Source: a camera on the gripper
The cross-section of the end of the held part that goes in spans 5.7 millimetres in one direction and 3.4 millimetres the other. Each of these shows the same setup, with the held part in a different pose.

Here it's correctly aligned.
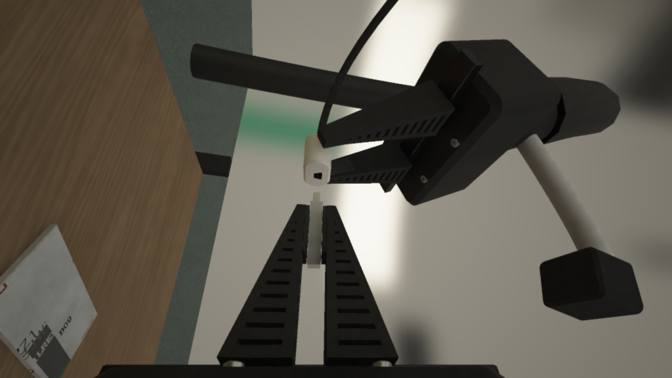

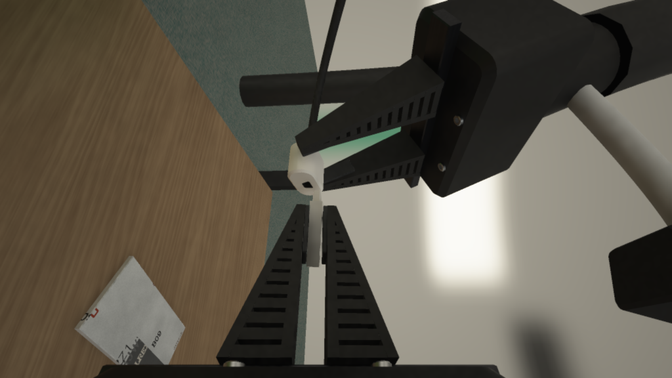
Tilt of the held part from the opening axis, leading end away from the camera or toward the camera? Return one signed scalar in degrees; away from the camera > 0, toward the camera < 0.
-13
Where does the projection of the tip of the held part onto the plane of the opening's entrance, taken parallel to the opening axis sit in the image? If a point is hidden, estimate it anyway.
(317, 184)
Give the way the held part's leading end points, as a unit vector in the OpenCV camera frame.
[0.03, -0.96, 0.28]

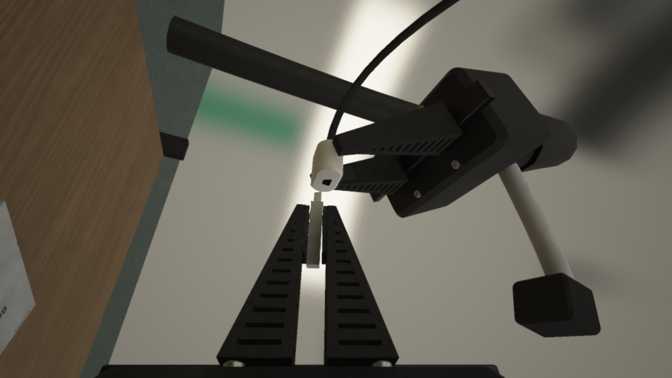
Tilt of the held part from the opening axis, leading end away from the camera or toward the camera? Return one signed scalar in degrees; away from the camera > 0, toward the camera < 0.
0
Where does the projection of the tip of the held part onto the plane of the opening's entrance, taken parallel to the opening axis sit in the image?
(318, 182)
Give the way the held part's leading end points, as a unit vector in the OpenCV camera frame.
[0.03, -0.87, 0.49]

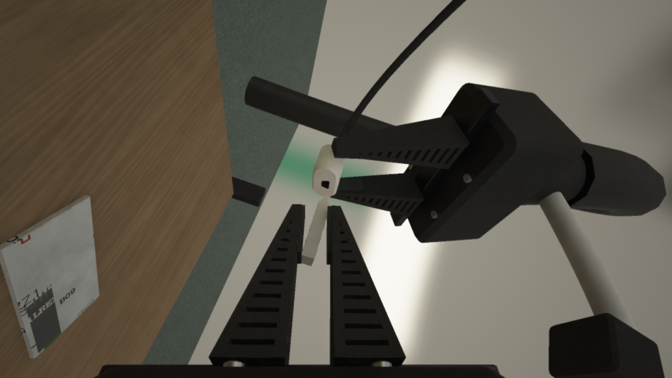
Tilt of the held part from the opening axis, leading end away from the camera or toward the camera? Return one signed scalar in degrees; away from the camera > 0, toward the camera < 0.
5
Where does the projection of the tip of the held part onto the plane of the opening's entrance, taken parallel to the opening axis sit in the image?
(330, 182)
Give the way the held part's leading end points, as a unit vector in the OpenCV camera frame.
[0.20, -0.70, 0.69]

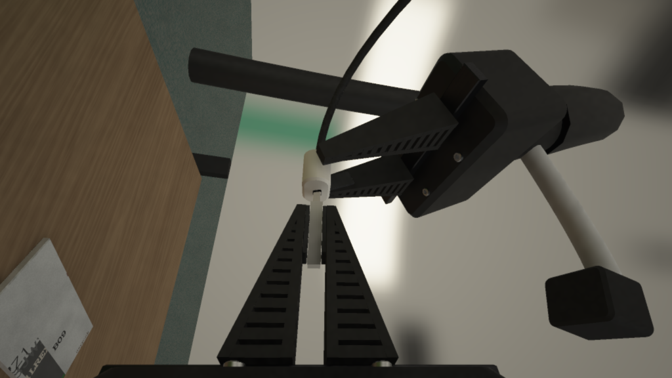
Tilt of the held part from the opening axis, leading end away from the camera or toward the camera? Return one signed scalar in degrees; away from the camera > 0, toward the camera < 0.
0
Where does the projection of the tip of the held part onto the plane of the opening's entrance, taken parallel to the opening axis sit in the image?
(317, 192)
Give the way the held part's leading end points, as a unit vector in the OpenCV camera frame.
[0.00, -0.87, 0.49]

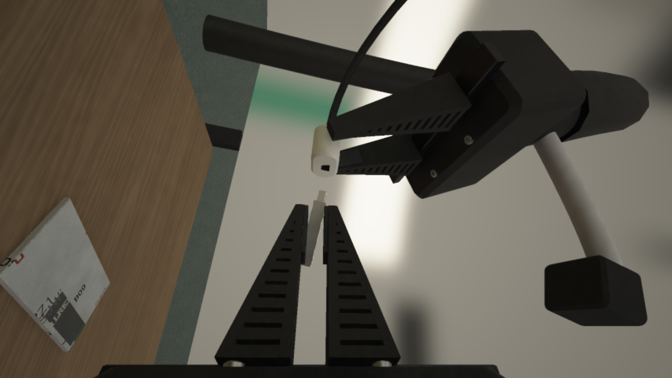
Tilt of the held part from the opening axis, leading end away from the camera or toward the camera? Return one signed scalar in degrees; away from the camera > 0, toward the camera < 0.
-12
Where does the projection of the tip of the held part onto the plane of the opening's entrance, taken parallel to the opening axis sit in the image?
(325, 167)
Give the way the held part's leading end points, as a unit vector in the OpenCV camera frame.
[0.23, -0.95, 0.23]

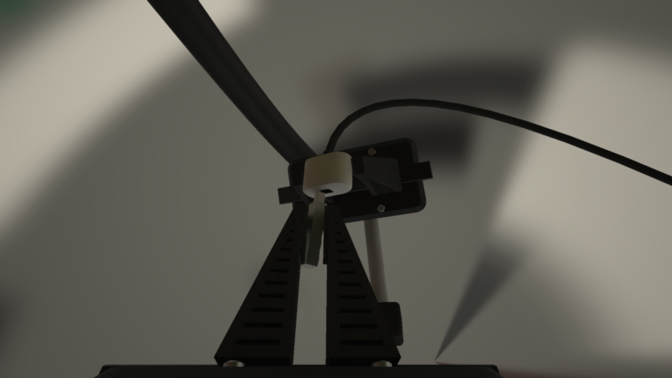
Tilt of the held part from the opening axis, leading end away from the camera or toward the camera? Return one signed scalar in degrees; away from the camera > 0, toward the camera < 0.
-1
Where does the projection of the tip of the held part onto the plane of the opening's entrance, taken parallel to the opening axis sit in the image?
(319, 192)
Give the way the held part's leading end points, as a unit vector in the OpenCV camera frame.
[0.11, -0.87, 0.47]

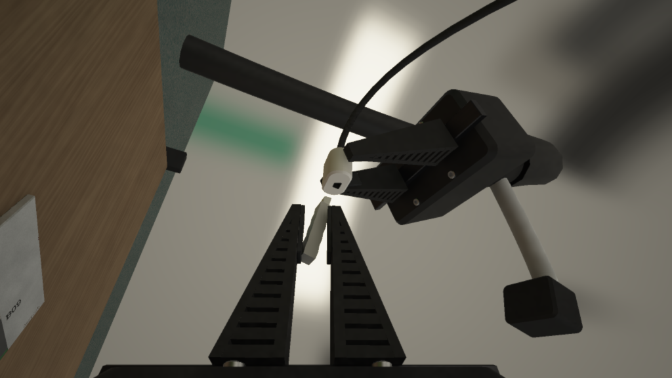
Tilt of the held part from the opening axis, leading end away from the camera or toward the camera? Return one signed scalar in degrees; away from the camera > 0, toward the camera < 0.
13
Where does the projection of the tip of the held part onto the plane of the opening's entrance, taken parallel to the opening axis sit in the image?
(328, 173)
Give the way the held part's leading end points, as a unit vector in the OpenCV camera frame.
[0.20, -0.67, 0.72]
